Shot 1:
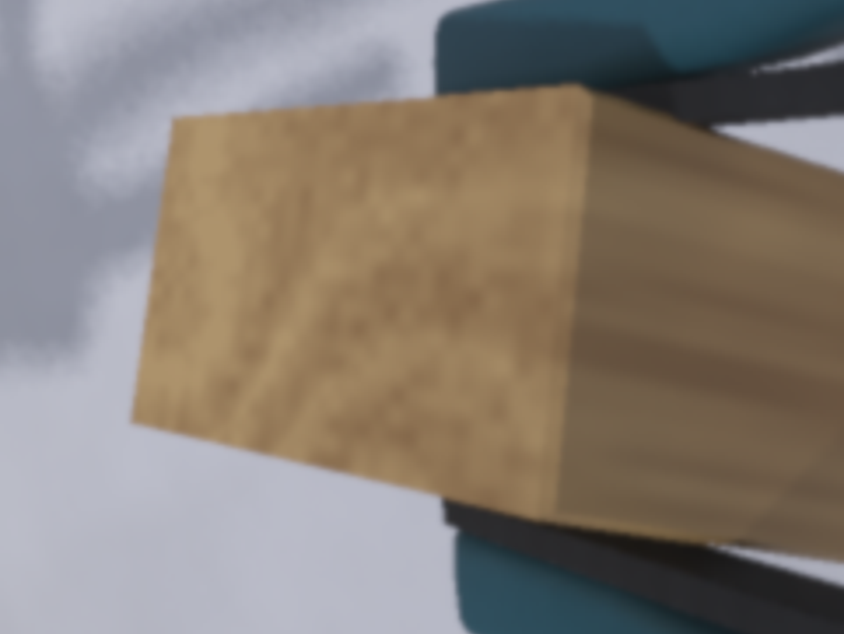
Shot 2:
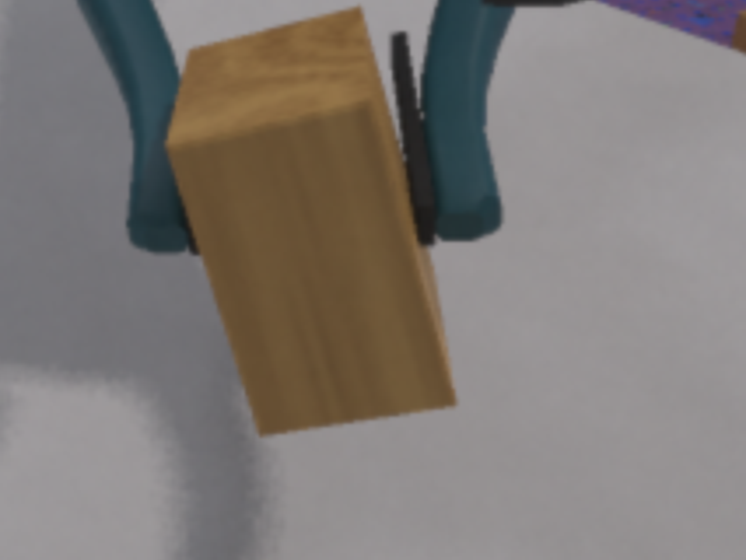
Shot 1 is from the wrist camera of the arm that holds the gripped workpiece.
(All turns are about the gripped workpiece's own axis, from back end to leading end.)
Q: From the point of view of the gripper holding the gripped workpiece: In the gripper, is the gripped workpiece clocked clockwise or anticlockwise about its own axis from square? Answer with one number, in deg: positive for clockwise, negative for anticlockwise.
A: 11
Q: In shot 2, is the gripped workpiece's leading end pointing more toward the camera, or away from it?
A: toward
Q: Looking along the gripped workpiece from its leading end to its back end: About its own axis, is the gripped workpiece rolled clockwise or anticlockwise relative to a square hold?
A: anticlockwise
